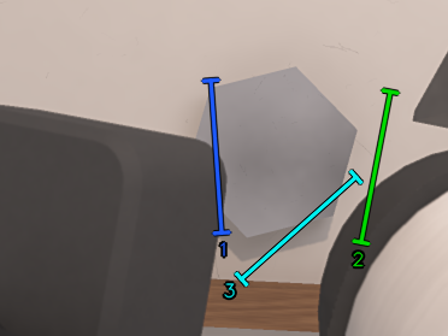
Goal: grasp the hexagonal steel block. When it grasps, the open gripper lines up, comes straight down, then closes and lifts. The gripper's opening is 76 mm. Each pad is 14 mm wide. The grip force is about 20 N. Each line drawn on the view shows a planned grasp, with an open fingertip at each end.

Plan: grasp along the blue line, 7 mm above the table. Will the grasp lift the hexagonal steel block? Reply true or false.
false
